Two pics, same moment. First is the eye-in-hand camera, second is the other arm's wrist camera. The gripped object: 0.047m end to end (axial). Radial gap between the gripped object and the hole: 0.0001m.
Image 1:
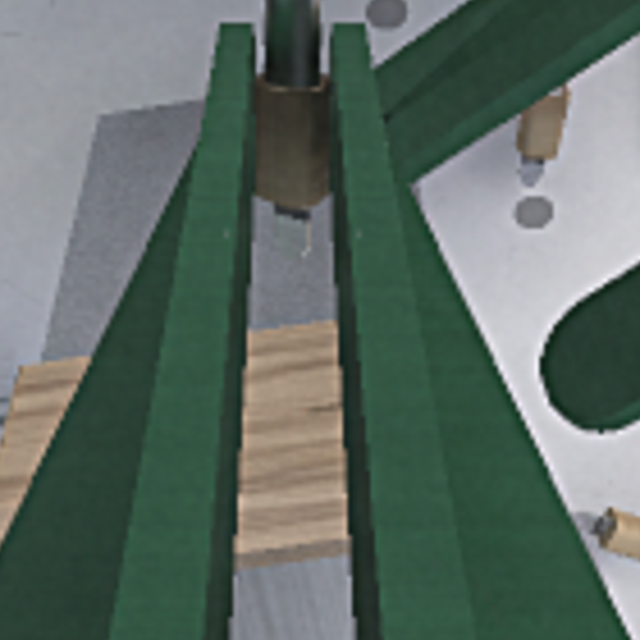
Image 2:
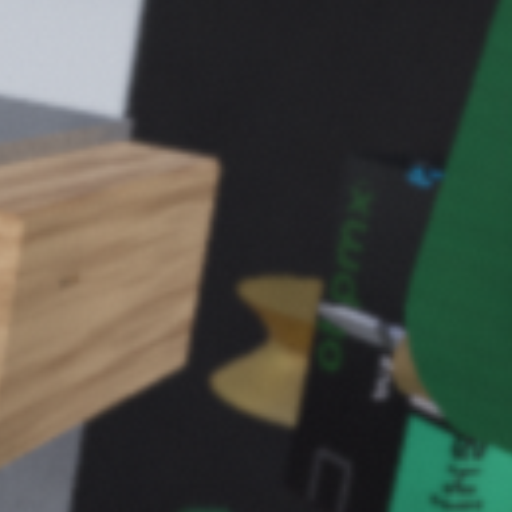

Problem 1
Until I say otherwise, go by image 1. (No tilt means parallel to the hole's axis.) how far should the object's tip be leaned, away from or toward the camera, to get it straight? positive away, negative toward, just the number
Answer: +5°
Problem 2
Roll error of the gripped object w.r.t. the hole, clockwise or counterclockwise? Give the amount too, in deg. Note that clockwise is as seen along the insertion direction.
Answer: Can't tell exactly from this view: somewhere between 46° clockwise and 17° clockwise. I'd look again from closer, or from another side.
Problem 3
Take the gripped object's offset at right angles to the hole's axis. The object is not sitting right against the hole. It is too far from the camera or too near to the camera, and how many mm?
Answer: Too near to the camera, by 3 mm.
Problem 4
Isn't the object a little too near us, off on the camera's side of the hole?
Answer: Yes
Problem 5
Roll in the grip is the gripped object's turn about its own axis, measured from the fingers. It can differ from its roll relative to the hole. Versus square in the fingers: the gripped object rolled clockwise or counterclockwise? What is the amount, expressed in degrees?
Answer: Hard to tell from this view: probably between 35° clockwise and 6° clockwise. A closer look or another angle would help.
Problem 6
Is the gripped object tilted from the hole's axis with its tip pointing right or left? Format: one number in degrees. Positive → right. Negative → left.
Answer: -10
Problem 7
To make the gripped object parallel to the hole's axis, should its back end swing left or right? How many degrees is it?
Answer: 10° left
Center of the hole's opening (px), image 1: [324, 409]
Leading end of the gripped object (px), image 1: [292, 261]
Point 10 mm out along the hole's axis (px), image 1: [311, 342]
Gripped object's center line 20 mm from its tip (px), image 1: [292, 98]
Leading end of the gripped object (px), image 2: [321, 310]
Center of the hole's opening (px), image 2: [69, 281]
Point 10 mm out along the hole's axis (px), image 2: [168, 305]
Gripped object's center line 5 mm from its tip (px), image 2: [373, 331]
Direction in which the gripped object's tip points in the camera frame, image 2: [-0.75, -0.36, 0.56]
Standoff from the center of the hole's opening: 24 mm
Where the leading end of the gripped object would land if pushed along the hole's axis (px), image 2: [73, 252]
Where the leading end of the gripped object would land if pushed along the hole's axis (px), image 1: [325, 425]
